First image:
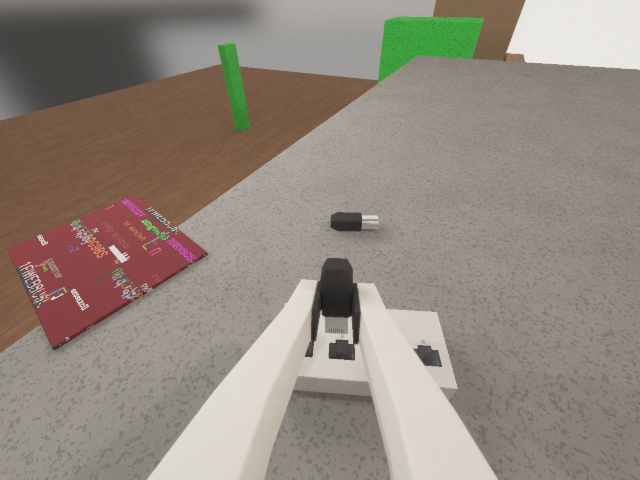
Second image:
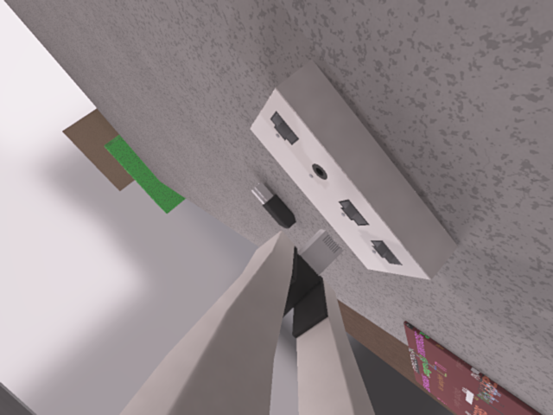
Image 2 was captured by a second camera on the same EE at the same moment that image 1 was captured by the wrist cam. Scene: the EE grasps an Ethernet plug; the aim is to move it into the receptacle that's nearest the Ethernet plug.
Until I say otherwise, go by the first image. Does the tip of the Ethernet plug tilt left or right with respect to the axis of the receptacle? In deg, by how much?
right, 2.2 degrees
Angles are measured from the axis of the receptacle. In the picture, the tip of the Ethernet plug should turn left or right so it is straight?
left
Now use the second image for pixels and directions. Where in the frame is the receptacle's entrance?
[353, 212]
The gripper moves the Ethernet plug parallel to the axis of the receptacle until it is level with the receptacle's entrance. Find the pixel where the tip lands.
[351, 219]
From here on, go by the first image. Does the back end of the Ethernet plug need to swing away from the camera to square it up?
No
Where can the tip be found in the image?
[336, 328]
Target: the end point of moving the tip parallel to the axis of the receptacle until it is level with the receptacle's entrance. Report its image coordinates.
[335, 340]
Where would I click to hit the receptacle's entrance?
[341, 351]
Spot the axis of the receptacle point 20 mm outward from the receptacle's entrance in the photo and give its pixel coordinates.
[343, 332]
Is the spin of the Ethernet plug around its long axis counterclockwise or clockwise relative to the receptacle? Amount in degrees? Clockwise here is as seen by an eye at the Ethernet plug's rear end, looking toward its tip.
clockwise, 0.3 degrees
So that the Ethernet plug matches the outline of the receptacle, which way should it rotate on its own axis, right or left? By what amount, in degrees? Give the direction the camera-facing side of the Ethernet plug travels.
right, 0.3 degrees
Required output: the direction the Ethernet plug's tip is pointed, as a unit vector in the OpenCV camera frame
[0.03, 0.84, 0.54]
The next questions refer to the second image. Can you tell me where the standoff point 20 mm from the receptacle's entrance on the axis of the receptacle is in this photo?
[321, 246]
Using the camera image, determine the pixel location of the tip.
[332, 239]
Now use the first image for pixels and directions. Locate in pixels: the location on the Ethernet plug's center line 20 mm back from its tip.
[336, 301]
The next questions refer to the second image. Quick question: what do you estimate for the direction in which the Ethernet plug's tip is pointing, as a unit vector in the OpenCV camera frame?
[0.72, -0.68, 0.11]
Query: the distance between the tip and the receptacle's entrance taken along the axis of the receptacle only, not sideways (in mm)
12.5 mm
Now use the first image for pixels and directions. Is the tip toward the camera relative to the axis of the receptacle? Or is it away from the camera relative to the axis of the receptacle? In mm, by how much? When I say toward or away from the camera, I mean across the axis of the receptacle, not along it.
away, 5.9 mm
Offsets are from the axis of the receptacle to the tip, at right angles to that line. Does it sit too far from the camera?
Yes.
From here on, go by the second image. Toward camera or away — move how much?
6.8 mm toward the camera.
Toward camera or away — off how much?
6.8 mm away from the camera.
